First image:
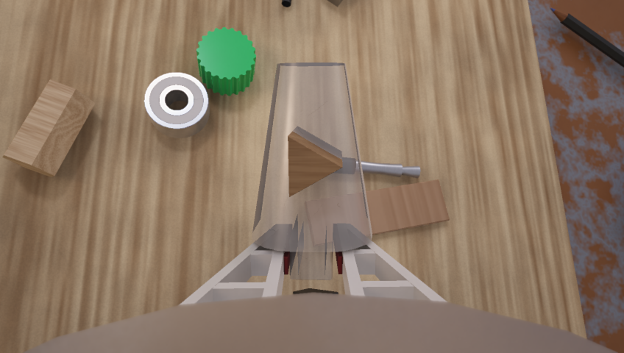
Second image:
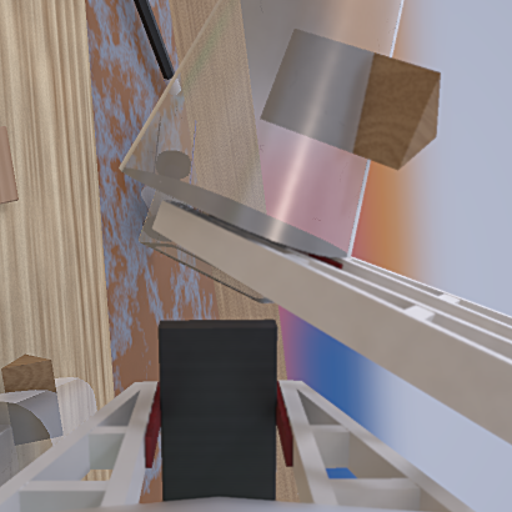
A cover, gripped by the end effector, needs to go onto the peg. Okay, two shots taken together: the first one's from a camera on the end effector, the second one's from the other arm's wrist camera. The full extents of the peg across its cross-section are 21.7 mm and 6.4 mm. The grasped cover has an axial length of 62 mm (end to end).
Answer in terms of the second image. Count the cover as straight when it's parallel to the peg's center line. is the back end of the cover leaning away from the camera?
no

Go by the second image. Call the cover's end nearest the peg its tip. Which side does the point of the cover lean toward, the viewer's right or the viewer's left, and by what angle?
The viewer's left, 21°

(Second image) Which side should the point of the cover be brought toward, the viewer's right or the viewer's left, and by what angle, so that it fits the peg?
The viewer's right, 21°

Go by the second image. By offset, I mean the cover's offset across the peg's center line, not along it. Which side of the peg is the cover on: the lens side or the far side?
the far side

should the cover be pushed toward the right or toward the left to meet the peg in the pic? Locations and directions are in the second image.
toward the right
